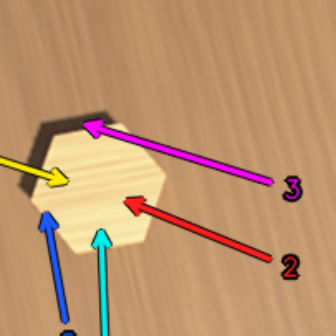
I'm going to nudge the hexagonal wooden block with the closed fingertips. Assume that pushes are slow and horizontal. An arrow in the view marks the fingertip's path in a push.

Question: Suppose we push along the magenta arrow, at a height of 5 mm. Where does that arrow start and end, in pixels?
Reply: From (270, 182) to (86, 124)

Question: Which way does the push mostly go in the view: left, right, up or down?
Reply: left

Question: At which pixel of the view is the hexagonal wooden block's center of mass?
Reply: (99, 189)

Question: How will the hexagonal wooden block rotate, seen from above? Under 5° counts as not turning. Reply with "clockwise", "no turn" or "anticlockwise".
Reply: anticlockwise
